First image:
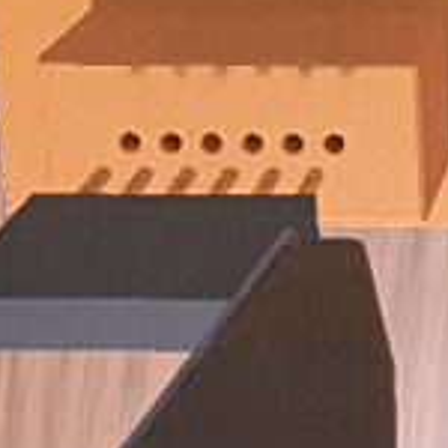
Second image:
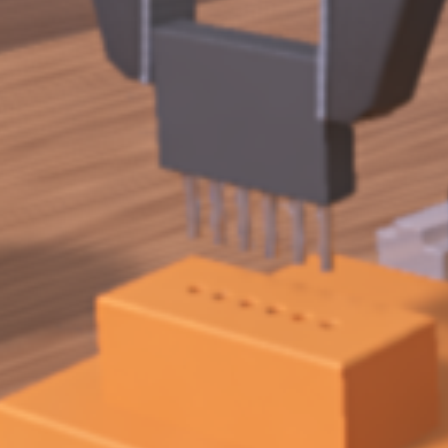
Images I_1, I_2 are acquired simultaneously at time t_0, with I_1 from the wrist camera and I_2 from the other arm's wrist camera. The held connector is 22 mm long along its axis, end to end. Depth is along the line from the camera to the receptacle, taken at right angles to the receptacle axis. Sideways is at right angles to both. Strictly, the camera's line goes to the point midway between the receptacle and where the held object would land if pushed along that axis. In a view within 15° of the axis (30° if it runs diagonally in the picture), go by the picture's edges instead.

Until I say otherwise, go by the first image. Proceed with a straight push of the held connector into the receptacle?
Yes. It's lined up and straight, so slide it straight in.
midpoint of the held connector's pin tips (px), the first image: (209, 173)
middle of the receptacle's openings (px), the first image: (231, 143)
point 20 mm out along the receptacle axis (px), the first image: (144, 263)
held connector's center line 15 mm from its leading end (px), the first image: (142, 268)
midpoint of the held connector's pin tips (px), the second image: (259, 253)
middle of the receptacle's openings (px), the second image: (262, 306)
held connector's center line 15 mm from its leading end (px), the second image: (251, 110)
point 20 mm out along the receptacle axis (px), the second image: (251, 116)
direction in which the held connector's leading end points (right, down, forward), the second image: [0.06, 0.96, 0.28]
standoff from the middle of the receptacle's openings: 5.7 mm
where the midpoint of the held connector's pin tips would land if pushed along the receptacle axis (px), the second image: (262, 306)
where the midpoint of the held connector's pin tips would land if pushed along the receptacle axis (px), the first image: (231, 143)

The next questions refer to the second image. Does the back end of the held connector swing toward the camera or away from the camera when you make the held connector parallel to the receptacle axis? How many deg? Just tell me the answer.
0 deg
